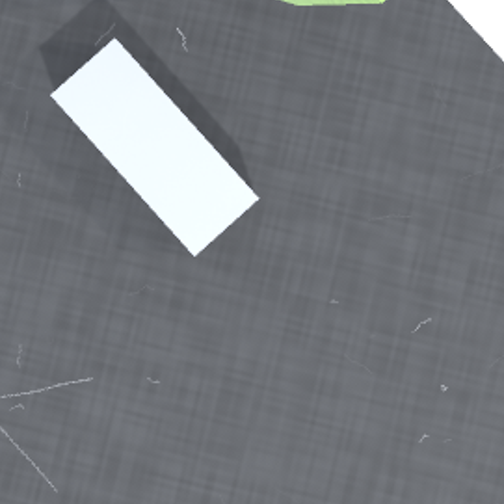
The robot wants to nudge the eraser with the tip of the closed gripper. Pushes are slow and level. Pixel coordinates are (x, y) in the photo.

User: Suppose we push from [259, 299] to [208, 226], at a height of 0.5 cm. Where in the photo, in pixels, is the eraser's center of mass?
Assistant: [155, 147]

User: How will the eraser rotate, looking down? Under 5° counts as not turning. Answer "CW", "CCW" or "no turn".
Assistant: no turn
